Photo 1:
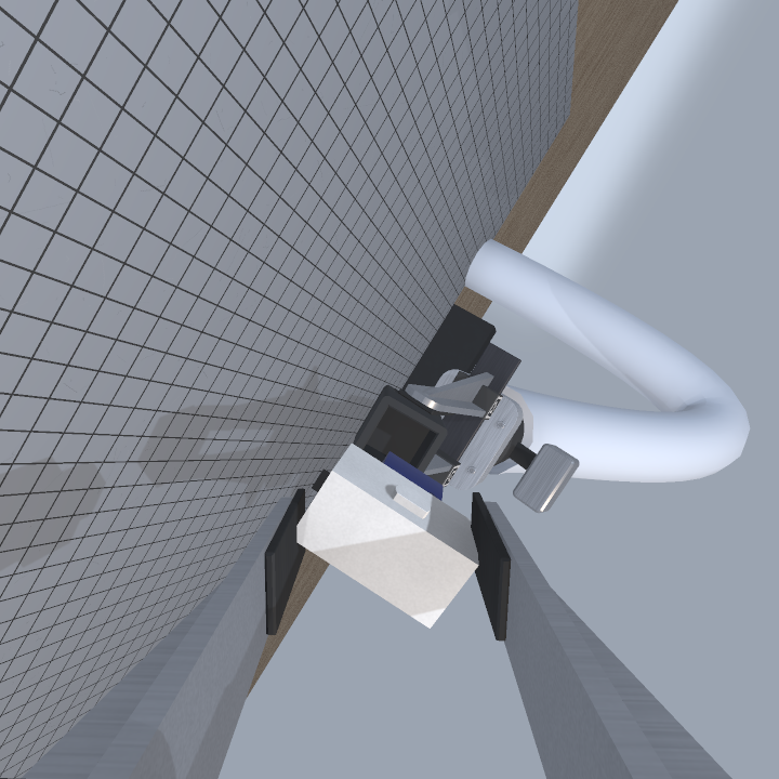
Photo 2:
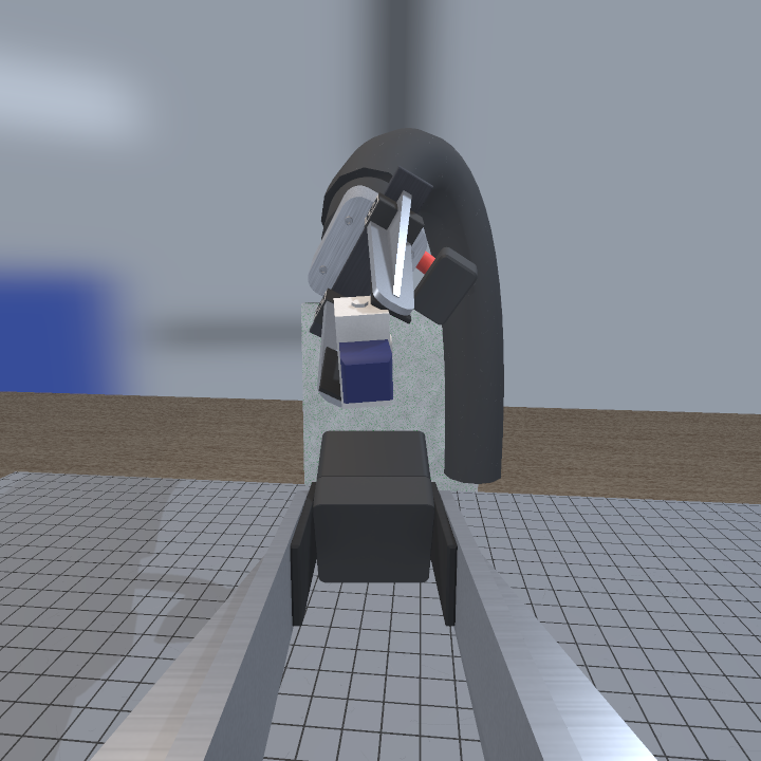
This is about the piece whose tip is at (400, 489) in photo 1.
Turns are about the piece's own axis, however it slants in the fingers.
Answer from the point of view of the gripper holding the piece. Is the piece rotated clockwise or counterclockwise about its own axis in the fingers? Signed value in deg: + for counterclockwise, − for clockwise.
-31.0

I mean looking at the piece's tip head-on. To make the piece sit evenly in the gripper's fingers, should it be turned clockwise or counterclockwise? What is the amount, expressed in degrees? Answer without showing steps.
clockwise, 31.0°
